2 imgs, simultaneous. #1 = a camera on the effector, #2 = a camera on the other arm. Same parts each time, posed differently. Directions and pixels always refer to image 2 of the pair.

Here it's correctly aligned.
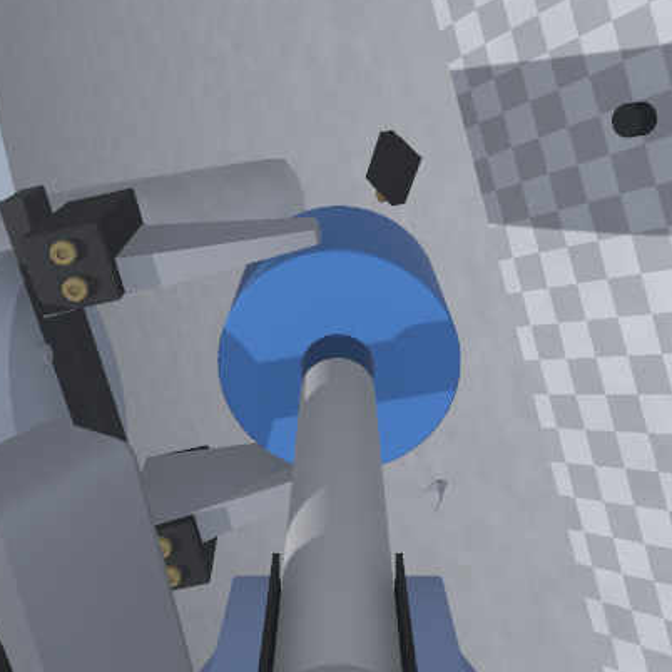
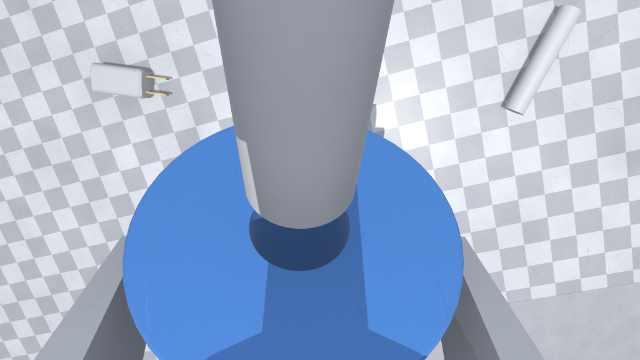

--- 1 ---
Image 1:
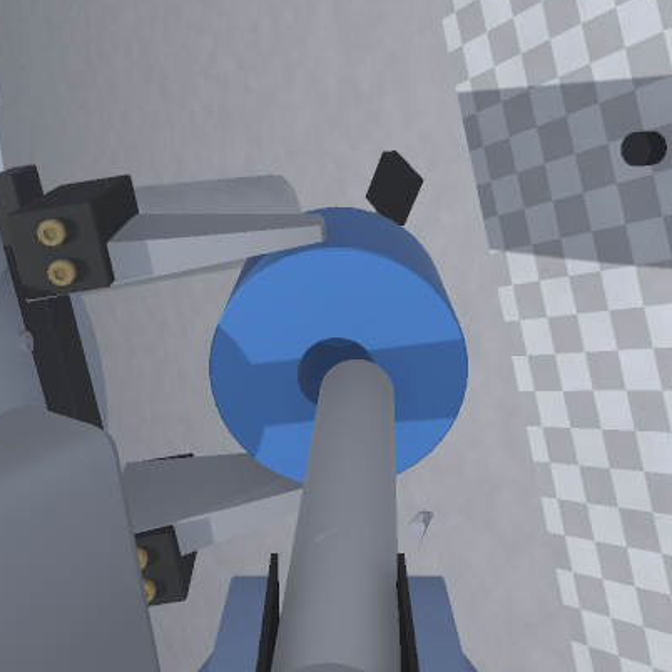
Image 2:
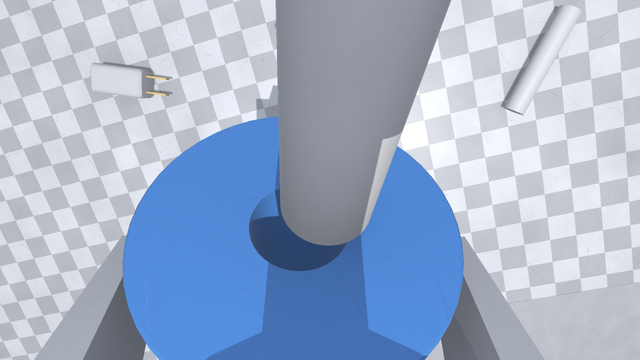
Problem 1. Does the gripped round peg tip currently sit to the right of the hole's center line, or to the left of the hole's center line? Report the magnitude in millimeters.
right, 4.2 mm

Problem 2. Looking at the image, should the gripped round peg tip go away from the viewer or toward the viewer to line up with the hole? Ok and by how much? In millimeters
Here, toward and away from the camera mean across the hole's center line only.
toward, 3.9 mm

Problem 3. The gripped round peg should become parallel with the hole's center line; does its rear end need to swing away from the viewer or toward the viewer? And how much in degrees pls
away, 3°

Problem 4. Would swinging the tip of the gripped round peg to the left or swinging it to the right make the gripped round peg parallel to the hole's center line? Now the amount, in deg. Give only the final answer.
right, 2°

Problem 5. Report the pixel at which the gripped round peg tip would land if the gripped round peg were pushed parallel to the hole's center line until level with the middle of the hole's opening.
(326, 206)
